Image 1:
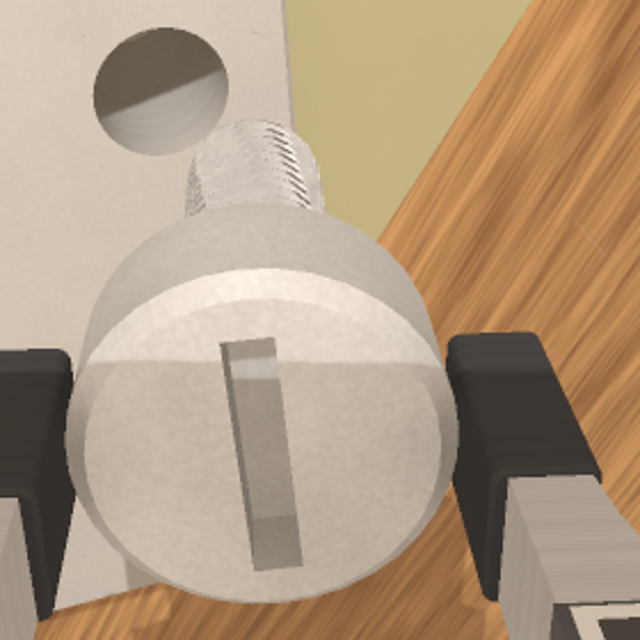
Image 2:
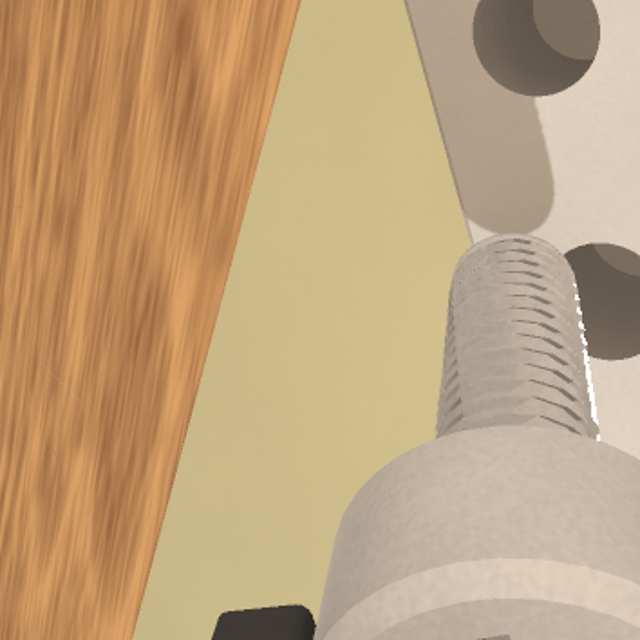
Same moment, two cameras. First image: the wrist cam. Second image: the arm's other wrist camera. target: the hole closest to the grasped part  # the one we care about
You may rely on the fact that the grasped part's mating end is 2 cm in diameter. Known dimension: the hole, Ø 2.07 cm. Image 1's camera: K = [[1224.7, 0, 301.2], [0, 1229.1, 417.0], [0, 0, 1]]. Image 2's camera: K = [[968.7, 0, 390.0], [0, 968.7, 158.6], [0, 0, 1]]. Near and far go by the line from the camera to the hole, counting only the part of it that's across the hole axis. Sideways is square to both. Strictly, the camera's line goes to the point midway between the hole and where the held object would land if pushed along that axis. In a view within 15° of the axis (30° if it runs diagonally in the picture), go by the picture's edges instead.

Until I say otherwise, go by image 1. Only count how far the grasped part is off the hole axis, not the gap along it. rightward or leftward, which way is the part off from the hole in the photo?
rightward
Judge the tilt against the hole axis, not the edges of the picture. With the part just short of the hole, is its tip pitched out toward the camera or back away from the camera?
Back away from the camera
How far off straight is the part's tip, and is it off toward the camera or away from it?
15.3°, away from the camera
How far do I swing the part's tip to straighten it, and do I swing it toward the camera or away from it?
15.3°, toward the camera
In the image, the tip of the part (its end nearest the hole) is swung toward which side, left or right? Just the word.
right
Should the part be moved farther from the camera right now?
No
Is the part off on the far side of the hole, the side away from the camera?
Yes
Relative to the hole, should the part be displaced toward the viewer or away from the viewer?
Toward the viewer
